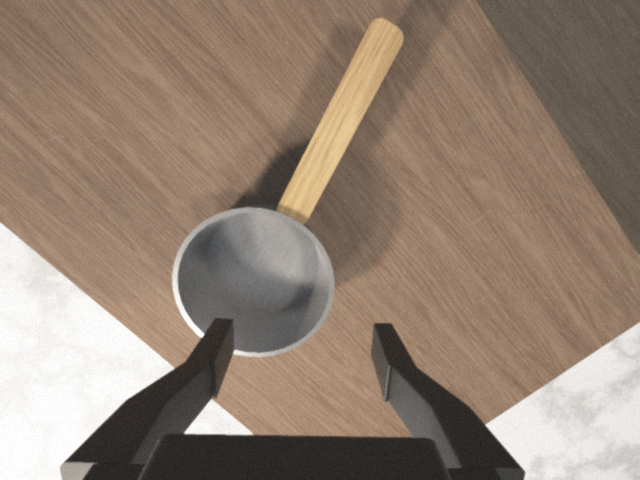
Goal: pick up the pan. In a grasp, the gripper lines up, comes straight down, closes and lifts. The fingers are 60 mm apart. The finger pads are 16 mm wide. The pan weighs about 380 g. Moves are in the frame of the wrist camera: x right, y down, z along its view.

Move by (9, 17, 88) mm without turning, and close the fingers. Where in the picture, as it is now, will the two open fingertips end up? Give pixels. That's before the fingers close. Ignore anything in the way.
(279, 324) and (365, 326)

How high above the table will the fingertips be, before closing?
60 mm

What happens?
The fingers miss it, and close on air.

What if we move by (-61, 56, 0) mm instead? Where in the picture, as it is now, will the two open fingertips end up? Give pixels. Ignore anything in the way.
(93, 465) and (233, 467)

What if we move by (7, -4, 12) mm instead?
(255, 319) and (382, 323)

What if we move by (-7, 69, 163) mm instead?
(271, 359) and (336, 361)

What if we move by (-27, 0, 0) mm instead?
(171, 334) and (310, 338)

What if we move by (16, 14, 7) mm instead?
(272, 360) and (403, 364)

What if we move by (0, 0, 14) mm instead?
(241, 326) and (367, 330)

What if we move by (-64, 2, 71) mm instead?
(162, 306) and (255, 309)

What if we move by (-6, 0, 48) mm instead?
(244, 311) and (348, 314)
